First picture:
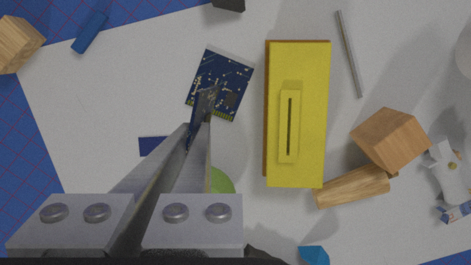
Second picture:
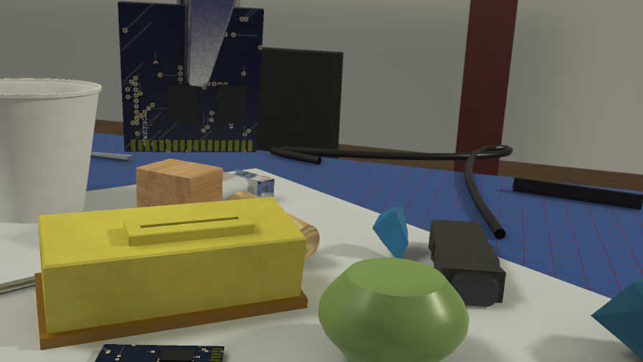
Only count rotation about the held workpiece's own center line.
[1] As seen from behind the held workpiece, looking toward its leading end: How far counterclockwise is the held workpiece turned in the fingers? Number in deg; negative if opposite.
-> -12.6
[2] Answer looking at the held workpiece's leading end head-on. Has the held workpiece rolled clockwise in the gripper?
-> no
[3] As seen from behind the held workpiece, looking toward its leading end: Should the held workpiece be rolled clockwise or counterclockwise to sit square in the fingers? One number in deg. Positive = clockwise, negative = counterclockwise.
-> -12.6
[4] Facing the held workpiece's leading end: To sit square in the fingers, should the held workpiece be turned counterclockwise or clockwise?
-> clockwise
